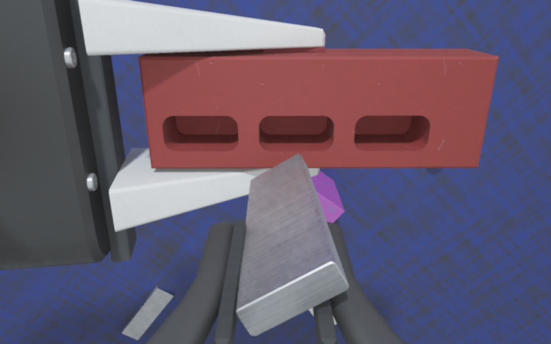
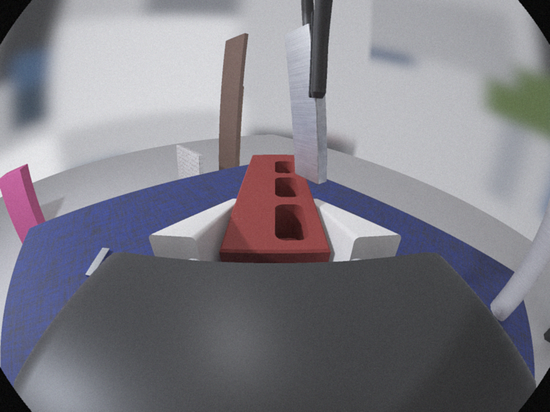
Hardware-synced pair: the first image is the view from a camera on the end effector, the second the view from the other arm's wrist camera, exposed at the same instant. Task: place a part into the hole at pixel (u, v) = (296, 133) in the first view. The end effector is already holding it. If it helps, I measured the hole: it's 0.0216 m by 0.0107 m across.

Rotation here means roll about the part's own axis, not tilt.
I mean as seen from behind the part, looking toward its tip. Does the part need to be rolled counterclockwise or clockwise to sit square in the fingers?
Clockwise
